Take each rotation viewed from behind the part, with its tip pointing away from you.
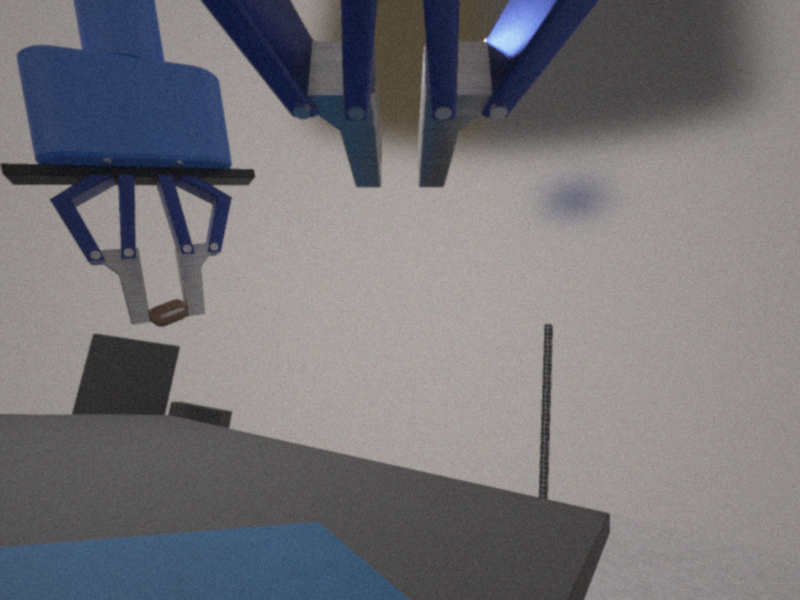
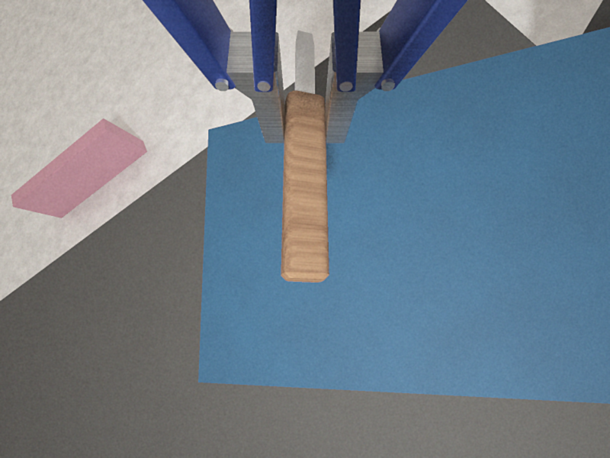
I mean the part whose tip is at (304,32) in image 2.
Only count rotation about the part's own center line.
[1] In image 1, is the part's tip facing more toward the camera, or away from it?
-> Toward

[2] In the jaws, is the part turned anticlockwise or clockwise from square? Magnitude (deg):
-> 15° clockwise

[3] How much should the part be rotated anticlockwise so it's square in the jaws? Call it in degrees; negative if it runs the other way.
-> 15
